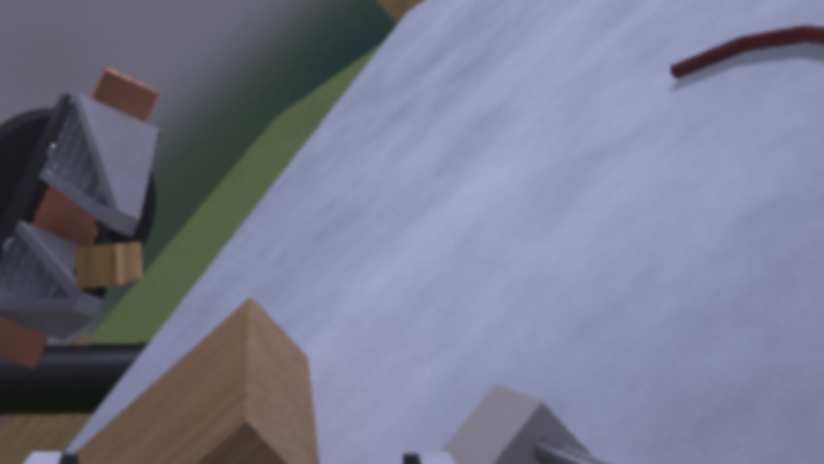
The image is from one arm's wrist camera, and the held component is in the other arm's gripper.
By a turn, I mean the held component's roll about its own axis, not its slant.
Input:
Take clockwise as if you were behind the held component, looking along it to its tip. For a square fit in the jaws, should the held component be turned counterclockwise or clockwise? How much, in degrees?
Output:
counterclockwise, 27 degrees
